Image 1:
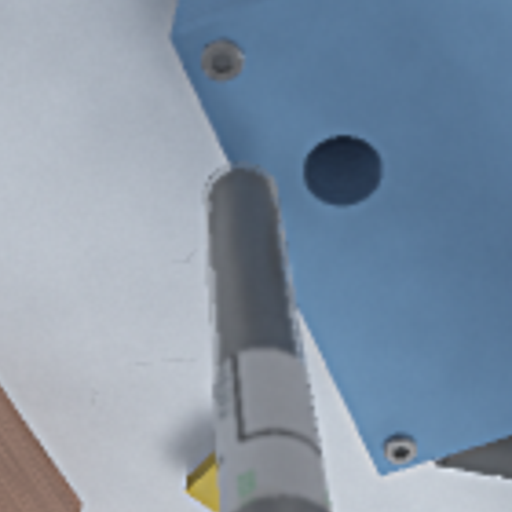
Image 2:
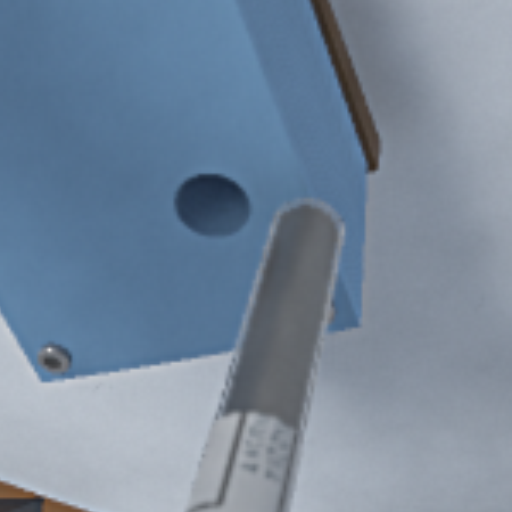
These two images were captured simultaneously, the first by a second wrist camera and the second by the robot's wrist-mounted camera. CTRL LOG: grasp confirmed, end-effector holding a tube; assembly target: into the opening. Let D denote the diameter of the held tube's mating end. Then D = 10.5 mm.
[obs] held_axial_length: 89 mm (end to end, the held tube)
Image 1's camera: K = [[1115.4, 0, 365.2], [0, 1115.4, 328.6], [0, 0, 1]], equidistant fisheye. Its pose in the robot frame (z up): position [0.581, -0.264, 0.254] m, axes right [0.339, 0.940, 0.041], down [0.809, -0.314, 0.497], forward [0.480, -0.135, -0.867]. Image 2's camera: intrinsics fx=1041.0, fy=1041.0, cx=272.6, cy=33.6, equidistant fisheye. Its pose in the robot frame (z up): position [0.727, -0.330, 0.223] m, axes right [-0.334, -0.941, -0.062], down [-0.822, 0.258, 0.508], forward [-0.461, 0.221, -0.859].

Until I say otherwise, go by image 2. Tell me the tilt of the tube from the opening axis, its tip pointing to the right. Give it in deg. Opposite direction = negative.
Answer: 4

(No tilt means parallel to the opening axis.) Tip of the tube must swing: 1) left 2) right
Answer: 1

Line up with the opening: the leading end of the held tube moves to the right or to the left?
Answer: Left

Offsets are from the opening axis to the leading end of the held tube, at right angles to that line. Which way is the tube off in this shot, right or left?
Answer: It's off to the right.

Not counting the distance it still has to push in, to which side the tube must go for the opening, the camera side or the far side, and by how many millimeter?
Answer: To the far side, 2.7 mm.

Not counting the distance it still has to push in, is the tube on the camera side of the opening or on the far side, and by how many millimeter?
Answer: On the camera side, 2.7 mm.
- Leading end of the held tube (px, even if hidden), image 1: [240, 191]
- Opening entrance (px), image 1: [342, 171]
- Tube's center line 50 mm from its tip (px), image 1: [265, 423]
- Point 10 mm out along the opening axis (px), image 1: [347, 205]
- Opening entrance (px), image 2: [212, 206]
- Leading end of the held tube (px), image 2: [309, 225]
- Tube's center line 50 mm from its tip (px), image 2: [244, 484]
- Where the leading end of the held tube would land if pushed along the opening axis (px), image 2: [310, 210]
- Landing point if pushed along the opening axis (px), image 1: [240, 178]
